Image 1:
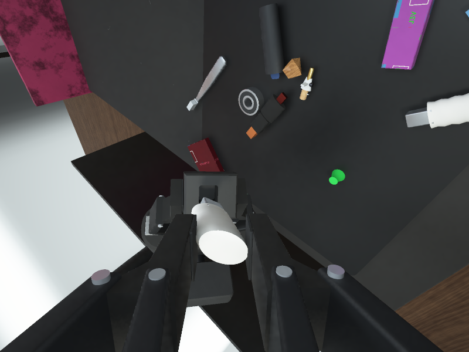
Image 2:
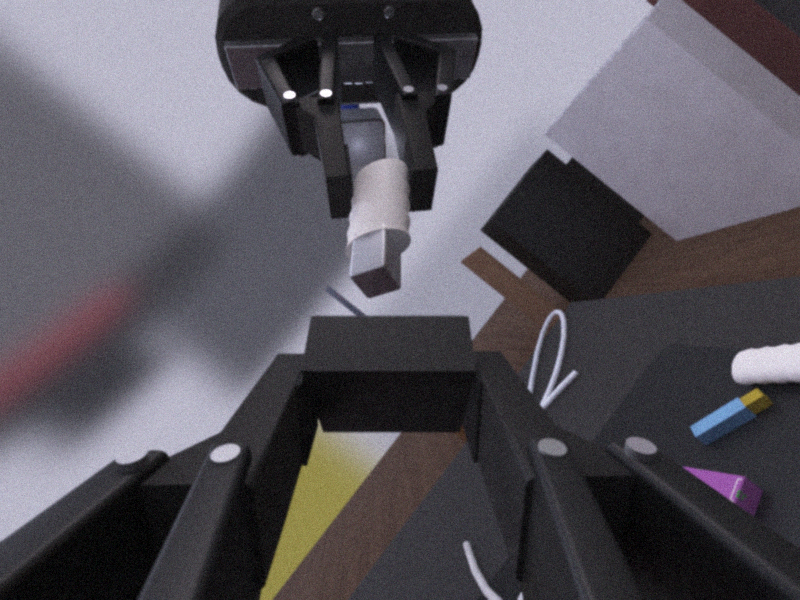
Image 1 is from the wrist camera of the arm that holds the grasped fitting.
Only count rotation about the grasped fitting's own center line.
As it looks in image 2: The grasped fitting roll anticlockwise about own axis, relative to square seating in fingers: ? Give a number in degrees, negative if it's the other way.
27
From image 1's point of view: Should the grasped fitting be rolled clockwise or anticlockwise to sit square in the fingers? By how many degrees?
Anticlockwise, 27 degrees
